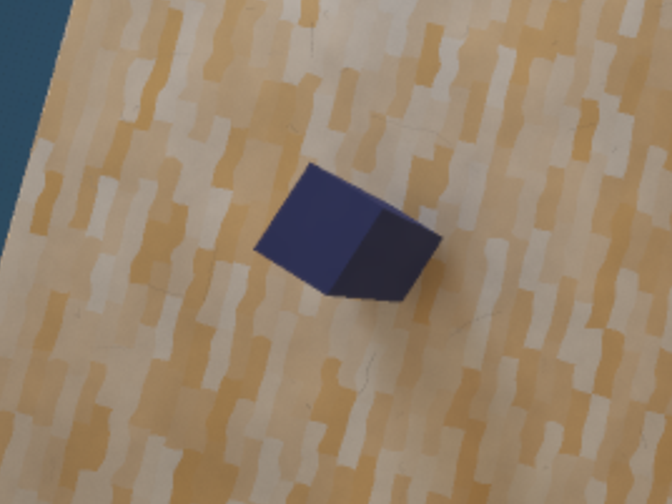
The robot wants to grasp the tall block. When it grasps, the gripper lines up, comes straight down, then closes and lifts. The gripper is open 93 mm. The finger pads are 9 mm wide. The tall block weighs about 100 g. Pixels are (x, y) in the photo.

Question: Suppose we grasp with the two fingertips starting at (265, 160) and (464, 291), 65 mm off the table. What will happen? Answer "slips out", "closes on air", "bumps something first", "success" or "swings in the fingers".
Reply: success
